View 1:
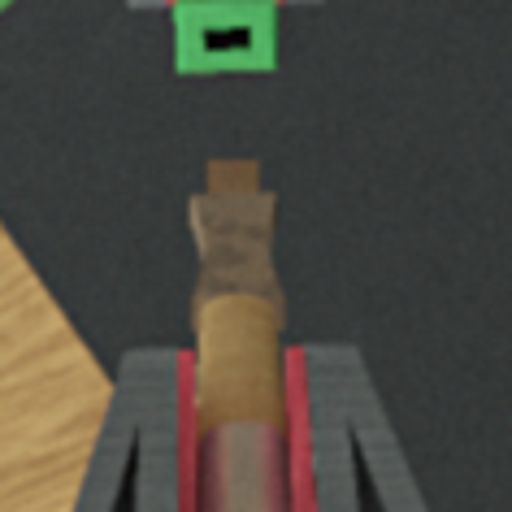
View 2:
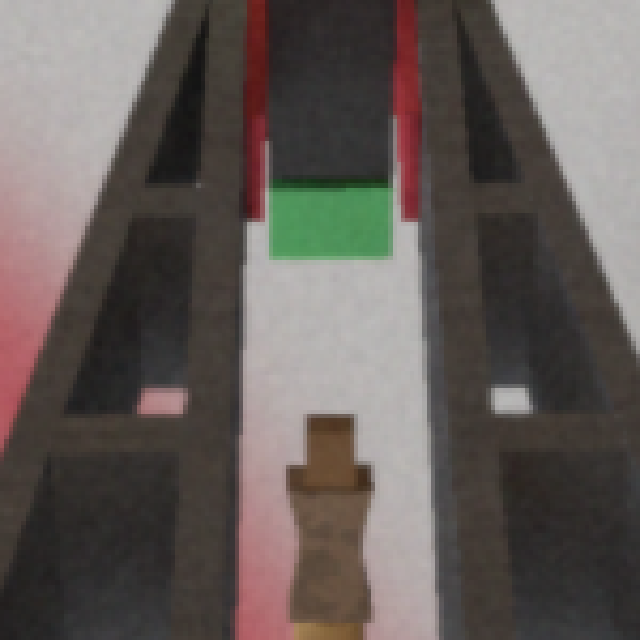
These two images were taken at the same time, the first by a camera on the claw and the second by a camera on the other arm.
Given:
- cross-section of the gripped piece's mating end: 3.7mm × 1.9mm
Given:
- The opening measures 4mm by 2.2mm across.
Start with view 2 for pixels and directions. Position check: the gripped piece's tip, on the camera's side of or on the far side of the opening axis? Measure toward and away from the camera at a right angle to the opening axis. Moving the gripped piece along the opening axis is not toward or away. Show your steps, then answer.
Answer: View 2: tip at [330, 423], opening at [330, 231]
View 1: tip at [232, 170], opening at [227, 39]
Let g be the gap along the axis, d the offset away from view 2's camera, and s the offset to the right in view 2
s ≈ 0.0 mm
In view 2 it looks 13.0 mm out along the axis: 0.77 g - 0.64 d = 13.0
In view 1 it looks 9.8 mm out along the axis: 0.5 g + 0.86 d - 0.01 s = 9.8
Solving: g = 17.8 mm, d = 1.1 mm
Final answer: Far side
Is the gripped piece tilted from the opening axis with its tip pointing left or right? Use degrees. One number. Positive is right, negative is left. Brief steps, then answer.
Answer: Tip at [330, 423]
20 mm back along its center line: [330, 630]
If it were straight, that would be at [330, 630]
The difference has a component of 0.0 px right
At about 13.61 px/mm, that's 0.0 / 13.61 = 0.0 mm
Its rear end leans asin(0.0 / 20) = 0° that way
Final answer: 0
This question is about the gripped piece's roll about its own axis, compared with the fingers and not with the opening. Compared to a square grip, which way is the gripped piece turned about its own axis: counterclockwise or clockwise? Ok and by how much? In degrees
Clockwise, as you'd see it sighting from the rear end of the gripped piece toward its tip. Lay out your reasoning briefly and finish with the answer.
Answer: Across its tip, its midline runs from [304, 423] to [356, 423]
Square in the fingers, that would run from [304, 423] to [356, 423]
So it's rolled about 0°
Final answer: 0°
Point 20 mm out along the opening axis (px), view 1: [232, 176]
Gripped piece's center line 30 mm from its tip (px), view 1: [242, 430]
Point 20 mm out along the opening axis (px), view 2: [329, 459]
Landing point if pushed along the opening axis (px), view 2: [331, 221]
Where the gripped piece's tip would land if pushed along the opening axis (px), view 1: [228, 50]
